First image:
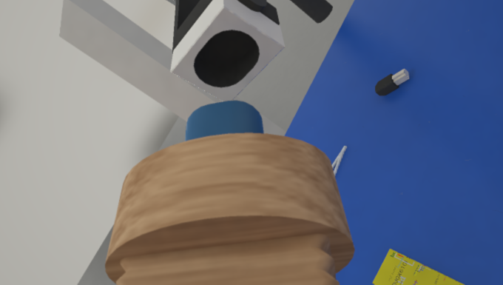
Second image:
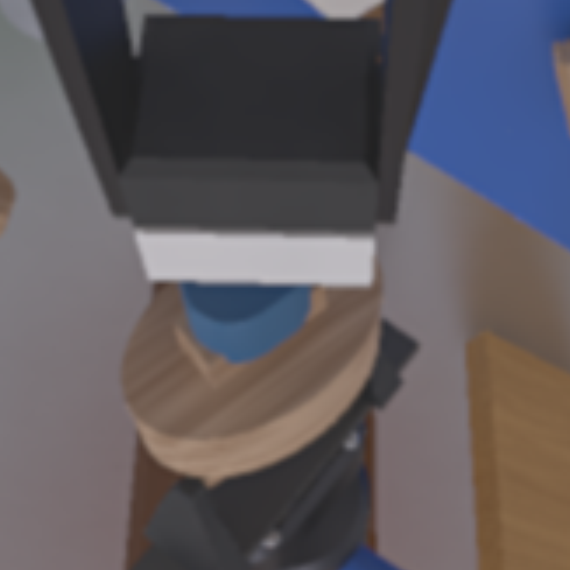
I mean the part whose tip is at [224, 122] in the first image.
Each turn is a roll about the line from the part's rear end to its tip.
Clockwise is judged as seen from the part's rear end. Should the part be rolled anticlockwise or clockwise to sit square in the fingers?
clockwise

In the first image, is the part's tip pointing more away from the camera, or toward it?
away

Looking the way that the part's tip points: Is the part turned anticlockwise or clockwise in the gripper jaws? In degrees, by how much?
13° anticlockwise

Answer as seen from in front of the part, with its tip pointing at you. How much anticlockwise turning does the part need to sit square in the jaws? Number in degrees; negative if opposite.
13
